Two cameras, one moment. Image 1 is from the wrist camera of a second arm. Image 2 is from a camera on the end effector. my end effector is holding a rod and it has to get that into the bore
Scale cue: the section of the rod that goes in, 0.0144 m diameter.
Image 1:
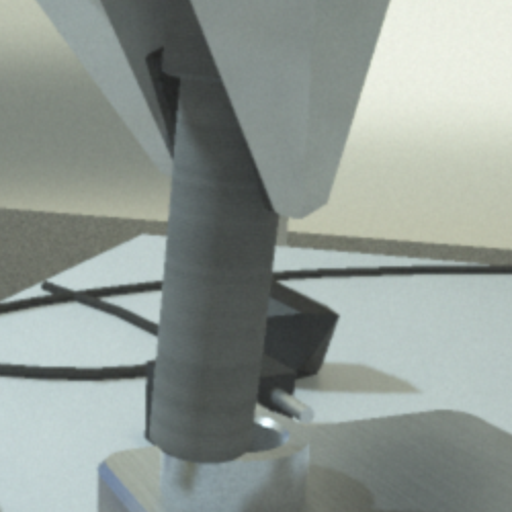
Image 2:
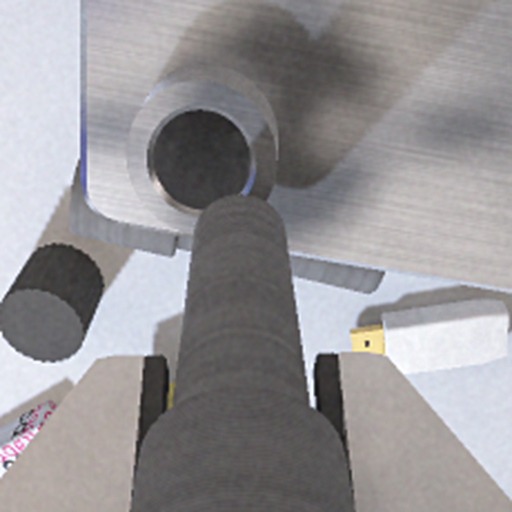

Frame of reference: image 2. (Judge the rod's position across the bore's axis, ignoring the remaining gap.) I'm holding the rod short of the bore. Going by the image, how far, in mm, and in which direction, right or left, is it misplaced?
7.7 mm, right
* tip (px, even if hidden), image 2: [239, 238]
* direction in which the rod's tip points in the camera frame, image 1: [-0.06, 0.94, 0.33]

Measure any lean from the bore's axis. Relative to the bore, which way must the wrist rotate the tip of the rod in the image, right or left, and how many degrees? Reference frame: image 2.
Right, 3 degrees
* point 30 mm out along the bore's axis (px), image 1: [244, 236]

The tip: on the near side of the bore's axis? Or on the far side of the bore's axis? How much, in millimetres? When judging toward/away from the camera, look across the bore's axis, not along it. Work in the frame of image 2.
far side, 9.1 mm

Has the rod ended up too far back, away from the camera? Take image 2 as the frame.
Yes
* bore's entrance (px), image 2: [201, 164]
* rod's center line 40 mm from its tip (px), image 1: [229, 162]
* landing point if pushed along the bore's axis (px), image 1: [198, 457]
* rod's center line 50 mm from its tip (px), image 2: [241, 460]
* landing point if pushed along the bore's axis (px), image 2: [240, 232]
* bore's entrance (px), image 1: [235, 432]
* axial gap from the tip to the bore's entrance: 2.1 mm
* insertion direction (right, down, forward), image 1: [-0.01, 0.96, 0.29]
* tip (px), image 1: [199, 444]

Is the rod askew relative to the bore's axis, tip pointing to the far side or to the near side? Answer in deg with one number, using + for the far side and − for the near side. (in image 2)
2

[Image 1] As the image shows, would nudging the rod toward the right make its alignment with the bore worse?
No

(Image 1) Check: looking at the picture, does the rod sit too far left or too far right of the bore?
Too far left

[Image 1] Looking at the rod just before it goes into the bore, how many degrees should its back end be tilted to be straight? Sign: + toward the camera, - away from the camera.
-2°
